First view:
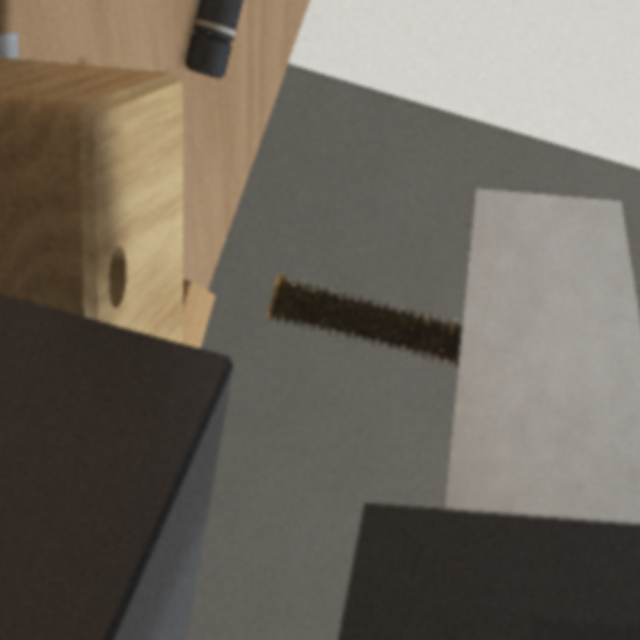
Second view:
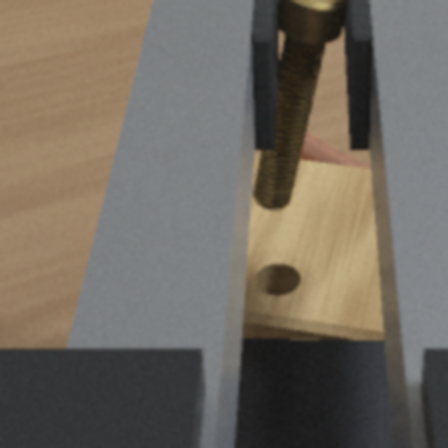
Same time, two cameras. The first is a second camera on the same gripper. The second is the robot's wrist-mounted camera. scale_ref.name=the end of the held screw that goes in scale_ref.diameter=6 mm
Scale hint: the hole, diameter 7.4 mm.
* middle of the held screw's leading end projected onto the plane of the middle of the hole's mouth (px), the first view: (110, 283)
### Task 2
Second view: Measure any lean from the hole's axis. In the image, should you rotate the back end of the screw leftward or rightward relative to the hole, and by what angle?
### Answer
Leftward, 11°
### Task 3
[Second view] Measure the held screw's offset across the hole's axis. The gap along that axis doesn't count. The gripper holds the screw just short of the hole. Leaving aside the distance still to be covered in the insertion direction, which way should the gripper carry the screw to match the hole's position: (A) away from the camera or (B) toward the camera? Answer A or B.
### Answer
A
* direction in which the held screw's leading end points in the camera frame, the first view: [-0.96, -0.24, -0.13]
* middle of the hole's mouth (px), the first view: (118, 277)
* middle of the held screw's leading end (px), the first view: (273, 297)
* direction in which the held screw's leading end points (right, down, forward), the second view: [-0.18, 0.84, 0.52]
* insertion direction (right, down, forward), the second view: [0.01, 0.86, 0.52]
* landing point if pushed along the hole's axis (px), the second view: (273, 291)
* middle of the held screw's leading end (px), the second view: (271, 198)
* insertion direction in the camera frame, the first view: [-1.00, -0.08, -0.04]
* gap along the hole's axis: 18.7 mm
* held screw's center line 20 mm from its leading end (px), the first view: (441, 339)
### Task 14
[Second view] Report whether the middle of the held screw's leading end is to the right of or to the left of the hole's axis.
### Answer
left
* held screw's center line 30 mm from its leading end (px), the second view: (308, 27)
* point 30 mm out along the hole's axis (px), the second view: (274, 125)
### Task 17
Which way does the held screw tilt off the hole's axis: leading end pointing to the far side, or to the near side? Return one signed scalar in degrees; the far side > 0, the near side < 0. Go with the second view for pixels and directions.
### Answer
1
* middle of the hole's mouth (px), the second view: (278, 279)
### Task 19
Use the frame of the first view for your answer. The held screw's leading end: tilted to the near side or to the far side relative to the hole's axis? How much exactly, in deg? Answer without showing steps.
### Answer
near side, 5°
